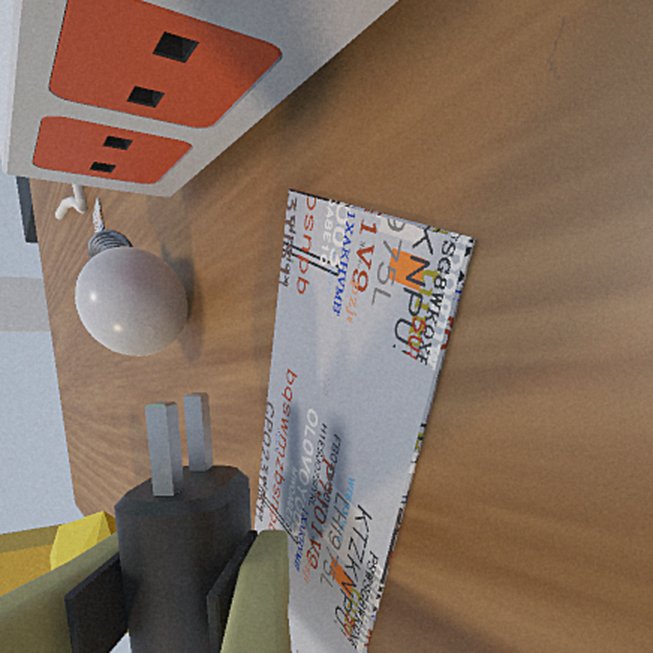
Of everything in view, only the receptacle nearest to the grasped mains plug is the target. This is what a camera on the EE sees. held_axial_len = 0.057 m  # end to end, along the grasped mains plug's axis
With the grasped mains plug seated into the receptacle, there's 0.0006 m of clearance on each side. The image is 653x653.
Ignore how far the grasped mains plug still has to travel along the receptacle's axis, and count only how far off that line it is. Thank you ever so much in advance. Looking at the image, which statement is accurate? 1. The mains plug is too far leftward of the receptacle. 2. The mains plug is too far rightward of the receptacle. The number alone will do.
1
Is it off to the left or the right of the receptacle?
left
